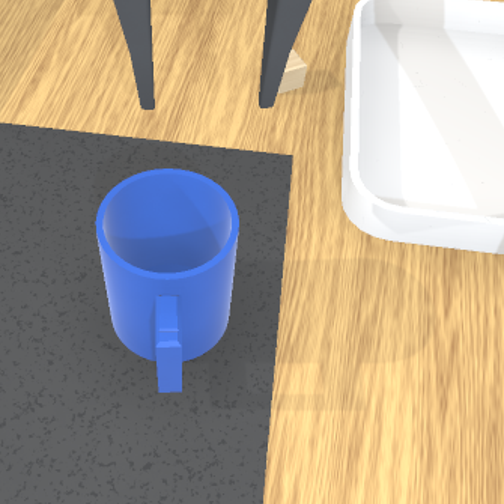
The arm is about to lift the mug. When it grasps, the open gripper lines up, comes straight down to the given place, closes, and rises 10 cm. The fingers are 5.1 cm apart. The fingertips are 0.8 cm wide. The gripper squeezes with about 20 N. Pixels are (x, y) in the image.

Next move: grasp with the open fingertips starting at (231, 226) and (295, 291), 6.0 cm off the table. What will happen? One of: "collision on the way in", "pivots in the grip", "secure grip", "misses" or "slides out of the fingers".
collision on the way in
